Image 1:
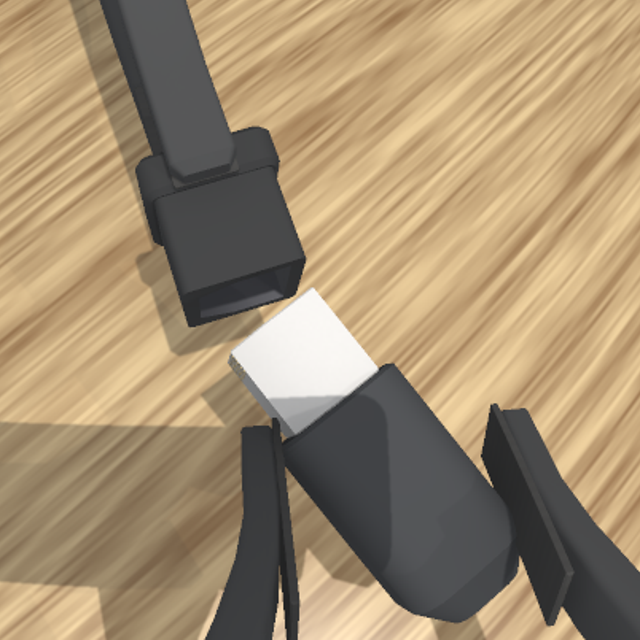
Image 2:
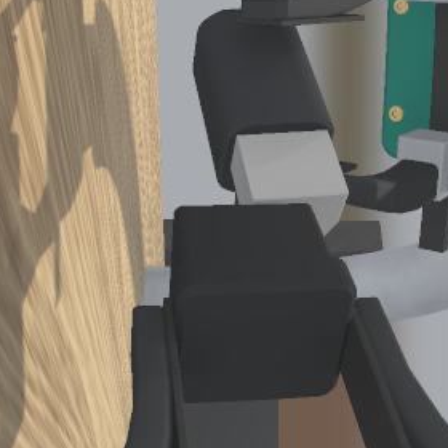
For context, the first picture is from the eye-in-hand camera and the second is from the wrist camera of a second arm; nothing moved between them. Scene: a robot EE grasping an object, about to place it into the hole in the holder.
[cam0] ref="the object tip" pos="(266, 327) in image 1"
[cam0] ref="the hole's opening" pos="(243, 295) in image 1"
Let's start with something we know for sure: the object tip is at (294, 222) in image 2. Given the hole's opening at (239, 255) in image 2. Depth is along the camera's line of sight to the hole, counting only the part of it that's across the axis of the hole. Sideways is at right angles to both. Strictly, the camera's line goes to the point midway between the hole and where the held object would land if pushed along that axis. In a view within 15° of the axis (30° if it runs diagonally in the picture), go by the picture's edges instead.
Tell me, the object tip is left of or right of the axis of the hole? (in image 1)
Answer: right
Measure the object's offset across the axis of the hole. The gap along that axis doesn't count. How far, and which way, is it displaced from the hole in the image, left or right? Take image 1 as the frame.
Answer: 1.8 mm right
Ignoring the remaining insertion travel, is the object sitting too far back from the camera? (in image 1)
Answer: No.
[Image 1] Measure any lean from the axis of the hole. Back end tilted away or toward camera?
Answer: away
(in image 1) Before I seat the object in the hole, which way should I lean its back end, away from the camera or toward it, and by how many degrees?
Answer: Toward the camera, by 7 degrees.
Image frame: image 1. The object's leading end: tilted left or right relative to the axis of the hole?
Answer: left
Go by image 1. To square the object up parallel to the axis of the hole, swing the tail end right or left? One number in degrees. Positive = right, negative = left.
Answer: -20
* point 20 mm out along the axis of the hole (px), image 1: (281, 407)
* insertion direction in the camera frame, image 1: [-0.29, -0.89, 0.36]
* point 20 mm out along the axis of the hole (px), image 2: (223, 194)
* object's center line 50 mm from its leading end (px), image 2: (240, 40)
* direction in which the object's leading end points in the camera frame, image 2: [0.07, 0.67, -0.74]
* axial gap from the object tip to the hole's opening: 8.9 mm
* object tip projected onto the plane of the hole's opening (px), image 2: (304, 250)
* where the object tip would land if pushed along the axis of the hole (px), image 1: (248, 274)
